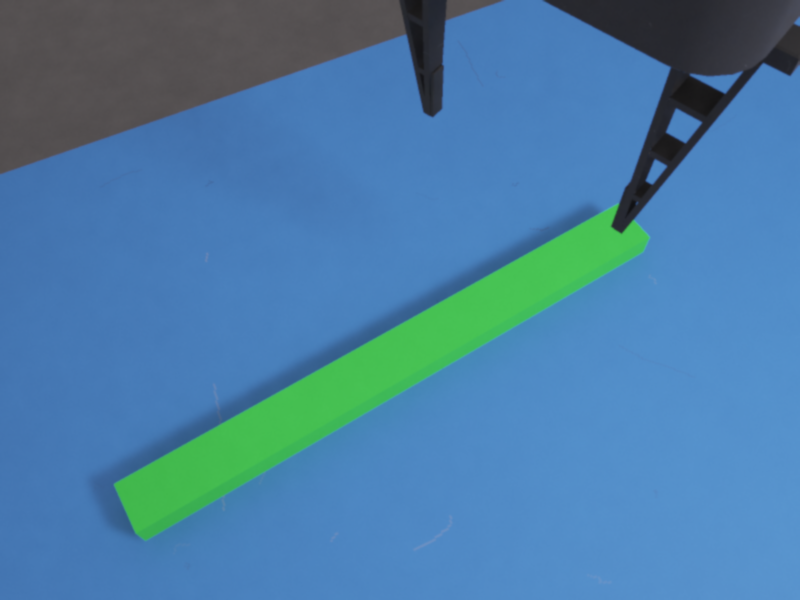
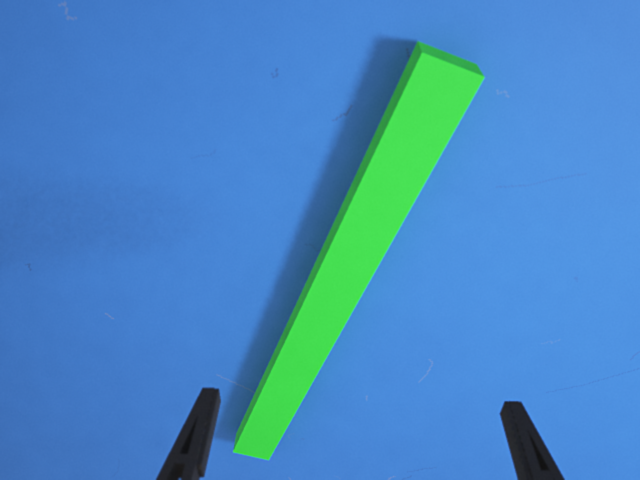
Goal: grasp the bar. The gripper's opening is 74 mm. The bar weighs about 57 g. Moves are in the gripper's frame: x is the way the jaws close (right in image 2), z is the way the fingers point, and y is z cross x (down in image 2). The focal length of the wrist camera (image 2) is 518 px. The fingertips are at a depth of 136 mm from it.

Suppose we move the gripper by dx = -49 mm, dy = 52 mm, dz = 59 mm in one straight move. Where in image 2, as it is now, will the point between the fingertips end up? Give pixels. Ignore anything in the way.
(230, 350)

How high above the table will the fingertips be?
31 mm

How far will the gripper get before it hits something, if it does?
All the way

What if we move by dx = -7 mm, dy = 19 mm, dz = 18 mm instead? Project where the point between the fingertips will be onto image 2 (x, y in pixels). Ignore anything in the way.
(333, 386)

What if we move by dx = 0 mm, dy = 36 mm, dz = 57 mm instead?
(350, 333)

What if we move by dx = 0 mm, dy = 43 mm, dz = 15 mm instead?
(350, 441)

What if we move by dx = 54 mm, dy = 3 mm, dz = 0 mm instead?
(563, 417)
